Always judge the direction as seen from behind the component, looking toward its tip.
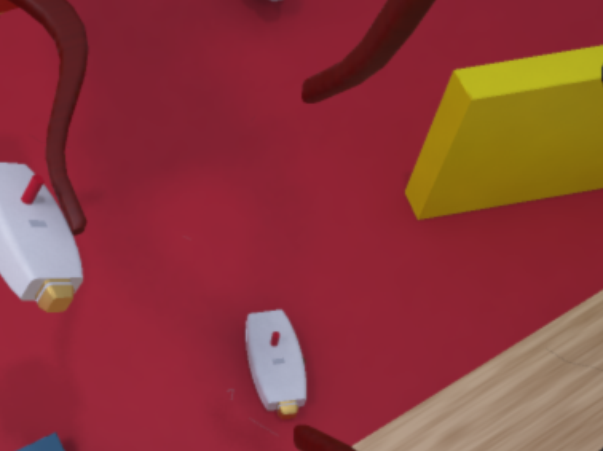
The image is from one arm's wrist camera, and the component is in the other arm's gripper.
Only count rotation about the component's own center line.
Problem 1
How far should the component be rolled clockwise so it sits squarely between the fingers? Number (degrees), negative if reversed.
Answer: 31
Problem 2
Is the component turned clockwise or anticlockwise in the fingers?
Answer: Anticlockwise
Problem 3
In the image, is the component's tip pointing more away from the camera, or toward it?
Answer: Toward
